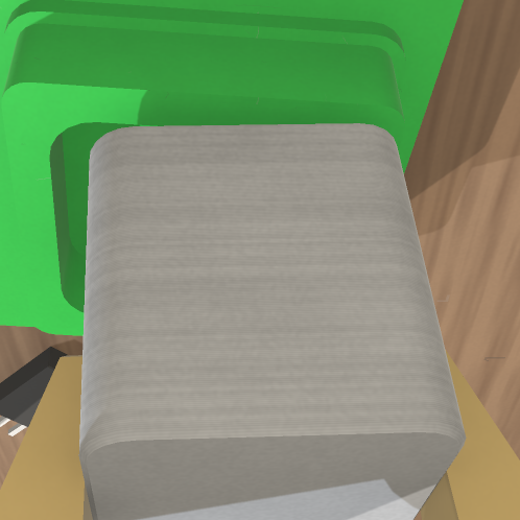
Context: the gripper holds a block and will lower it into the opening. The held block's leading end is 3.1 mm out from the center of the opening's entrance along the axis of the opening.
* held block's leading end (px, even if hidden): (236, 223)
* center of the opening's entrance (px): (193, 237)
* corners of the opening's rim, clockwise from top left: (45, 118), (359, 139), (306, 328), (63, 315)
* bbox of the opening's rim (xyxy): [45, 118, 359, 328]
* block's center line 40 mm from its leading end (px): (257, 453)
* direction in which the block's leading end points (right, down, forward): [-0.04, -0.84, 0.55]
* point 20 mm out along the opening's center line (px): (190, 331)
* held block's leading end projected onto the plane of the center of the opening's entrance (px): (236, 209)
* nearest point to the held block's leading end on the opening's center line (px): (193, 251)
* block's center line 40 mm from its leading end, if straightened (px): (239, 441)

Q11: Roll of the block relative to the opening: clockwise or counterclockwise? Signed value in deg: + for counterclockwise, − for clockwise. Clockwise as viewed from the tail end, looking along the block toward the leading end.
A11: 2

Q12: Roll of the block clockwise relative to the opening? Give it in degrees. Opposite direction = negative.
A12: -2

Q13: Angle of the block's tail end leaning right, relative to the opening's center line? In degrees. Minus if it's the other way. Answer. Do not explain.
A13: 3

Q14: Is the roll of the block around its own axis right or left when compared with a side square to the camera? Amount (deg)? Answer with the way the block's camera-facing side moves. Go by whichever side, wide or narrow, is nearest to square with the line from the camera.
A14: right, 7 deg

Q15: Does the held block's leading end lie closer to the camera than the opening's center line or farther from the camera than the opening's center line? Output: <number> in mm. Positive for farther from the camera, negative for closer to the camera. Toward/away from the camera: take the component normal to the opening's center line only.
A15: -6.5

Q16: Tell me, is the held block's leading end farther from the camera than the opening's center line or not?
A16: no

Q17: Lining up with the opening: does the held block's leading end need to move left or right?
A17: left

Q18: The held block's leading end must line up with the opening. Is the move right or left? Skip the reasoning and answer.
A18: left

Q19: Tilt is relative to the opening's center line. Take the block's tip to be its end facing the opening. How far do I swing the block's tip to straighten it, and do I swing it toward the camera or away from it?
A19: 5°, away from the camera

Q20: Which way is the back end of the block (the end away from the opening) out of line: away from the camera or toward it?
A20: Away from the camera
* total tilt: 6 deg
